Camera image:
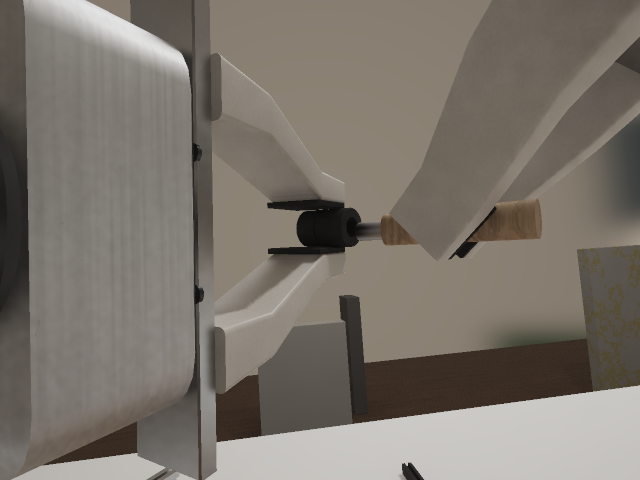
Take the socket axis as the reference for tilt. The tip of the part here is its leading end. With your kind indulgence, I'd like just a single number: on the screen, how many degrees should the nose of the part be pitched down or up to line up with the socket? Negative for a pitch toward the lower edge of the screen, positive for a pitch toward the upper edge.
+2°
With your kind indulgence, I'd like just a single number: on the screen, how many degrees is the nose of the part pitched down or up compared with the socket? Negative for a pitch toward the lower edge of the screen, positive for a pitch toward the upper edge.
-2°
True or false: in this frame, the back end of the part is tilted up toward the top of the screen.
True
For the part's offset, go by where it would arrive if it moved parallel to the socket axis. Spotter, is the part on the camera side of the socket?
No
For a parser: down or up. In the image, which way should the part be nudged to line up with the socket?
up
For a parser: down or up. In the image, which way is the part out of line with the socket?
down
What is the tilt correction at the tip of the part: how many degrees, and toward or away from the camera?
2° toward the camera
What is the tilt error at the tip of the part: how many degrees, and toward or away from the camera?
2° away from the camera
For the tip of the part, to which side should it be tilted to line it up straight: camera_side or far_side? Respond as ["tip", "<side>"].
["tip", "camera_side"]
